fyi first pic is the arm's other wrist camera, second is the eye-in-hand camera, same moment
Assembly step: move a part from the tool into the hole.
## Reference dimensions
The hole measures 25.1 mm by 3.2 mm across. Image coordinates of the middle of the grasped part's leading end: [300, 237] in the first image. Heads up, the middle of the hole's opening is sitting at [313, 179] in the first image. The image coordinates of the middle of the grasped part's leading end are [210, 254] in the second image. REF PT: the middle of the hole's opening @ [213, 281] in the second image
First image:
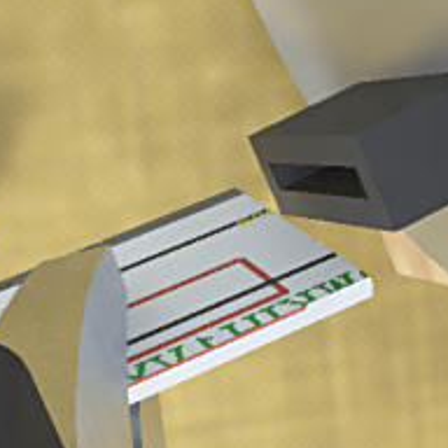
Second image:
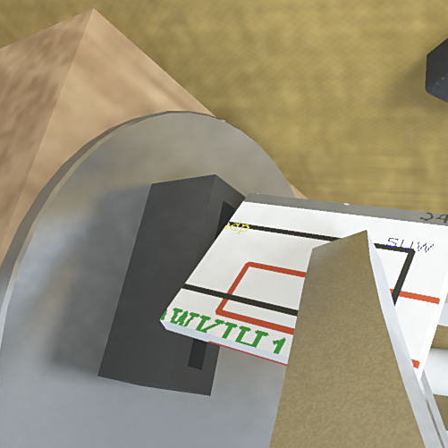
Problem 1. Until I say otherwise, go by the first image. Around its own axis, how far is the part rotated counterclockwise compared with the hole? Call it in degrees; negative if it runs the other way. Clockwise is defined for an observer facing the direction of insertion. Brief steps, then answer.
Across its leading end, its midline runs from [299, 228] to [301, 246]
Matched to the hole, that would run from [297, 227] to [304, 247]
So it's rolled about 23° clockwise
Answer: -23
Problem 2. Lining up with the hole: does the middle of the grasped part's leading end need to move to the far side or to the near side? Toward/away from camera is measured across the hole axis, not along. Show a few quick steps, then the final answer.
The first image: leading end at [300, 237], hole at [313, 179]
The second image: leading end at [210, 254], hole at [213, 281]
Let g be the gap along the axis, d the offset away from the first image's camera, and s the offset downward in the first image
s ≈ 4.5 mm
In the first image it looks 3.6 mm out along the axis: 0.96 g + 0.3 d - 0.01 s = 3.6
In the second image it looks -3.6 mm across the axis (down is positive): -0.99 d - 0.12 s = -3.6
Solving: g = 2.8 mm, d = 3.1 mm
Answer: near side
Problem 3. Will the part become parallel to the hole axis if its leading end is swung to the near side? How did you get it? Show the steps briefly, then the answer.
If it were straight, the part would be seen about 74° from end-on
It's seen about 64° from end-on
Its rear end leans 74 - 64 = 10° to the near side, so its leading end points to the far side
Answer: yes
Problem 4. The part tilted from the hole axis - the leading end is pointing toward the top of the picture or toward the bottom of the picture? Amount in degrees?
4° down
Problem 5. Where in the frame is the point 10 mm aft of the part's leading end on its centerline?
[214, 273]
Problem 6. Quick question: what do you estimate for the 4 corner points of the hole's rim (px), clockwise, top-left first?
[267, 162], [355, 166], [368, 199], [279, 189]
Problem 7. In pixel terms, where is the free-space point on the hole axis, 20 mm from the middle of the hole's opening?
[130, 270]
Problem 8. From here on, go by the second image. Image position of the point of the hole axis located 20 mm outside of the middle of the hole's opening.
[334, 280]
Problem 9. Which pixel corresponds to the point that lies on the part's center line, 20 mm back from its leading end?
[341, 280]
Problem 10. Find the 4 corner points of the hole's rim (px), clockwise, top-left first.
[223, 200], [234, 208], [201, 370], [187, 366]
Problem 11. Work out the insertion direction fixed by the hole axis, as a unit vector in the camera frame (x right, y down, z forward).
[-0.84, 0.10, 0.54]
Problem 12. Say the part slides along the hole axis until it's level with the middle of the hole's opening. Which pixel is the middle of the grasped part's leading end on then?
[195, 255]
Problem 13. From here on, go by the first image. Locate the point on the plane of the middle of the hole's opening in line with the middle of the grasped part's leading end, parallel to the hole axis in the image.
[325, 224]
